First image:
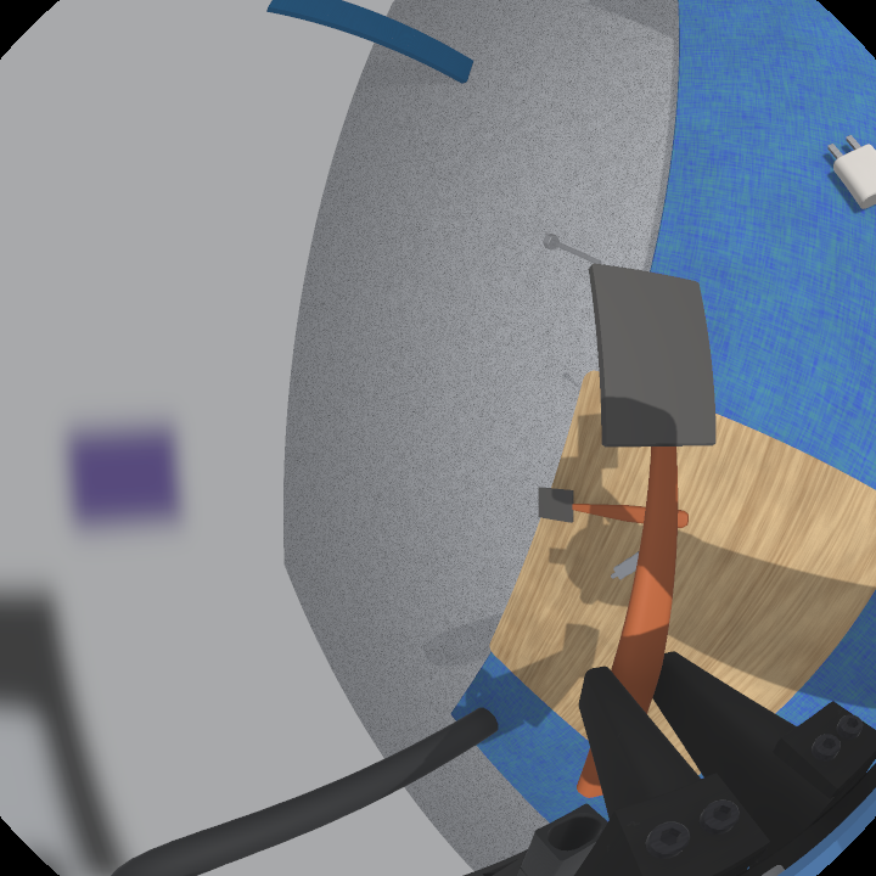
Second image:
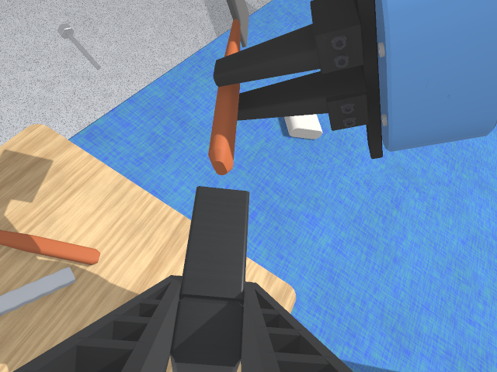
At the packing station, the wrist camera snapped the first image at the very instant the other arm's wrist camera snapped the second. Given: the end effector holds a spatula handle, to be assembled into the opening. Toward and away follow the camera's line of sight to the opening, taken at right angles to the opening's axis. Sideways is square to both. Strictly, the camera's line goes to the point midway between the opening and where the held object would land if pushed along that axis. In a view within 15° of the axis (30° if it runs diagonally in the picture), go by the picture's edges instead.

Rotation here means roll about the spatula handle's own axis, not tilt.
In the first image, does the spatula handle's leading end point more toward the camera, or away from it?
Away

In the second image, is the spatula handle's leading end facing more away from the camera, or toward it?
Toward
